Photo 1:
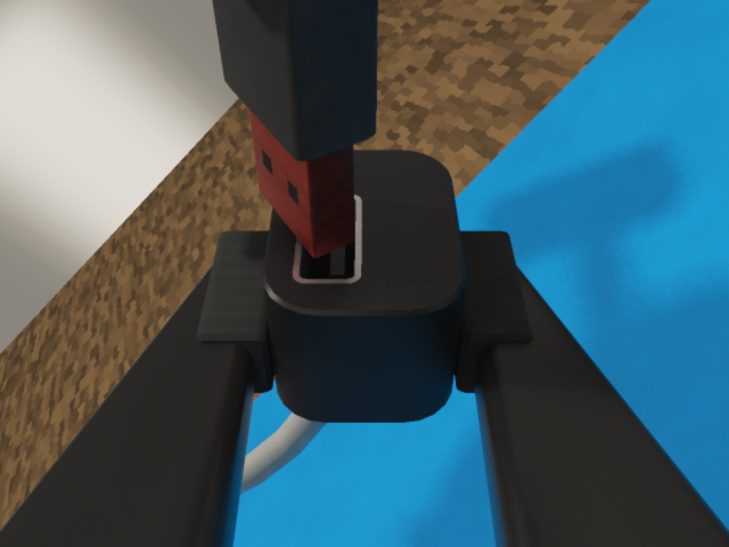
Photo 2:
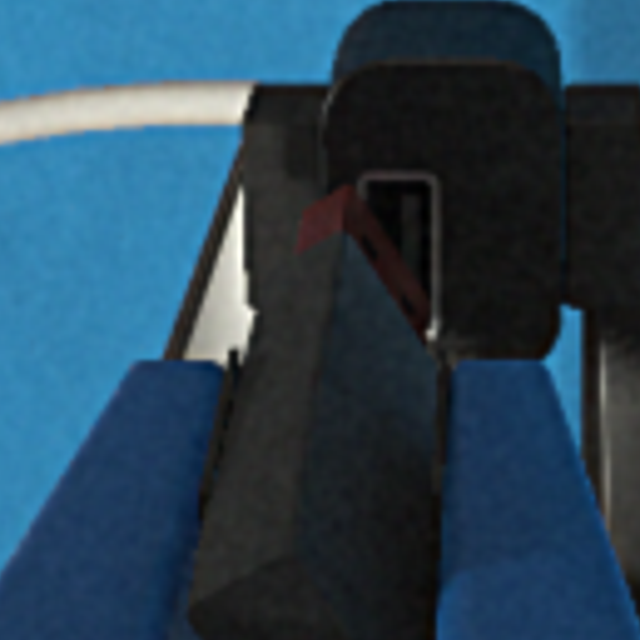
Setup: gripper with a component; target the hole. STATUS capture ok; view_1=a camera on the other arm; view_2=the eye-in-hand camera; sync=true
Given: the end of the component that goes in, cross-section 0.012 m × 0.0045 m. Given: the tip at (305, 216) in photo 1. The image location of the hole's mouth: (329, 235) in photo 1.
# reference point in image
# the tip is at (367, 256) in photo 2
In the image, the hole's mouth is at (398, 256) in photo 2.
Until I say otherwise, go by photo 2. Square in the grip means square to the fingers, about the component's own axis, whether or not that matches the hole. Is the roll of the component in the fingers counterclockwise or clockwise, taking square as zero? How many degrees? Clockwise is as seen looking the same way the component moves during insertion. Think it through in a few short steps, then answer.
Across its tip, its midline runs from (343, 270) to (392, 242)
Square in the fingers, that would run from (338, 256) to (396, 256)
So it's rolled about 31° counterclockwise
So: counterclockwise, 31 deg
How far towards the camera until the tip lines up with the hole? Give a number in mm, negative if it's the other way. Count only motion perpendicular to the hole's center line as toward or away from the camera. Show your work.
Photo 2: tip at (367, 256), hole at (398, 256)
Photo 1: tip at (305, 216), hole at (329, 235)
Let g be the gap along the axis, d the offset away from photo 2's camera, and s the offset to the right in photo 2
s ≈ -2.4 mm
In photo 2 it looks 0.3 mm out along the axis: 0.4 g + 0.92 d + 0.01 s = 0.3
In photo 1 it looks 2.0 mm out along the axis: 0.78 g - 0.62 d - 0.13 s = 2.0
Solving: g = 1.8 mm, d = -0.4 mm
So: -0.4
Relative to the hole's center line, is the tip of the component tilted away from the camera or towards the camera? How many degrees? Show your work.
Tip at (367, 256)
30 mm back along its center line: (337, 463)
If it were straight, that would be at (337, 443)
The difference has a component of 20.0 px away from the camera
At about 14.33 px/mm, that's 20.0 / 14.33 = 1.4 mm
Its tail end leans asin(1.4 / 30) = 3° that way, so its tip points towards the camera
So: towards, 3 deg
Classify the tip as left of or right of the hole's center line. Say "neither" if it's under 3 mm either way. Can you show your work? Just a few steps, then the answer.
Tip at (367, 256), hole at (398, 256)
Gap along the axis ≈ 1.9 mm
Pushed straight in, it lands at (369, 247)
Its miss has a component of 30.1 px left
Scale that way ≈ 12.68 px/mm
Offset = 30.1 / 12.68 = 2.4 mm
So: neither
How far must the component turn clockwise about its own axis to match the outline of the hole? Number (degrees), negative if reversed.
31
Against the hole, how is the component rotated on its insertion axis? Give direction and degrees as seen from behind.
Anticlockwise 31°
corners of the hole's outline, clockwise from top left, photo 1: (306, 197), (356, 197), (354, 279), (298, 279)
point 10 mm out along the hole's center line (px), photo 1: (325, 149)
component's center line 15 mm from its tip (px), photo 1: (294, 78)
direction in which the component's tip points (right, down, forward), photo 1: [0.00, 0.71, 0.70]
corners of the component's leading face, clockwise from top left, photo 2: (302, 209), (351, 181), (432, 304), (383, 331)
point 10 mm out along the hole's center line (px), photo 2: (391, 310)
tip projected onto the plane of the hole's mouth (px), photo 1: (306, 231)
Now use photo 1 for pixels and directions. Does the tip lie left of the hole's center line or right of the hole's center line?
left
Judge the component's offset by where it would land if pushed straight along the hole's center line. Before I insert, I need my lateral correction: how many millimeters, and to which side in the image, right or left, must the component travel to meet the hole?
2.2 mm, right
